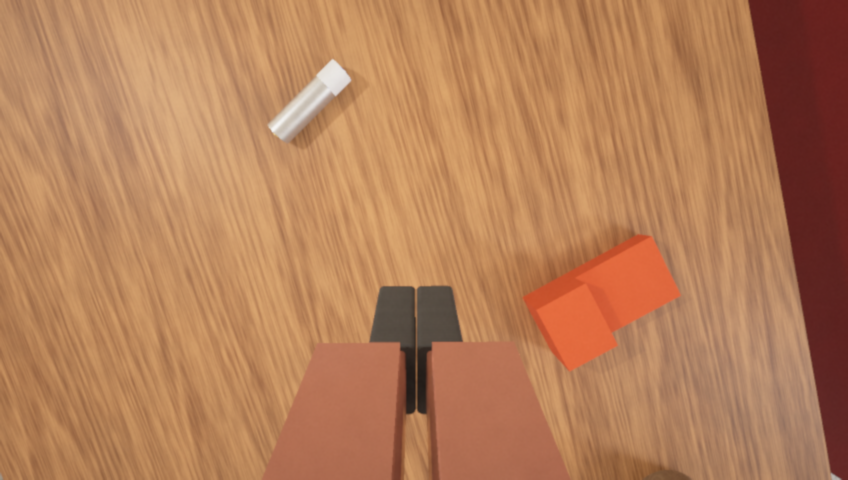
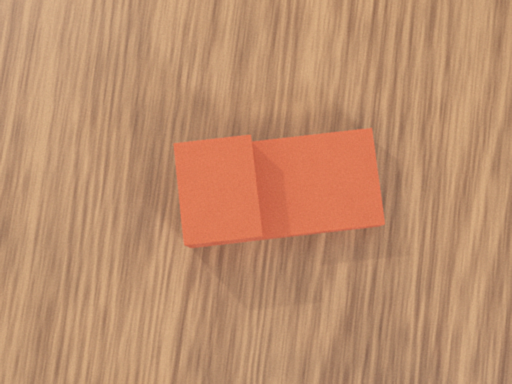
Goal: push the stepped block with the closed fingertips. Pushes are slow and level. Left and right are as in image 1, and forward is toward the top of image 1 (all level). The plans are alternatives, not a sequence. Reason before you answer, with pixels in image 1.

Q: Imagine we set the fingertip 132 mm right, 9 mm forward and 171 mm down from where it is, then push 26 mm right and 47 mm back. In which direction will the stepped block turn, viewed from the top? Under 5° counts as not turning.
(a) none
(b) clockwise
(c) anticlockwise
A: Center of mass: (591, 303)
Path: (589, 236) to (620, 296)
Looking along the push, its line passes 24 mm left of the center of mass.
Pushing on the left turns it clockwise.
Answer: b

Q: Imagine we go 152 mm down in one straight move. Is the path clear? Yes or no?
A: Path of the gripper's tip: (416, 314) to (415, 252)
Height above the table: 176 mm to 24 mm
Nothing is in the way.
Answer: Yes

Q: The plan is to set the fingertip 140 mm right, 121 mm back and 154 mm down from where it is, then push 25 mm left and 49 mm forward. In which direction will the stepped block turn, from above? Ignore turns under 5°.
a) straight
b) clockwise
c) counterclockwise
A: Center of mass: (591, 303)
Path: (602, 411) to (572, 348)
Looking along the push, its line passes 29 mm left of the center of mass.
Pushing on the left turns it clockwise.
Answer: b

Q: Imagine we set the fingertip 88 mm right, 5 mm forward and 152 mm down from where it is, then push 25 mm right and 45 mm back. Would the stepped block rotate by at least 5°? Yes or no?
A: Center of mass: (591, 303)
Path: (540, 244) to (572, 305)
Looking along the push, its line passes 16 mm right of the center of mass.
Pushing on the right turns it counterclockwise.
Answer: Yes
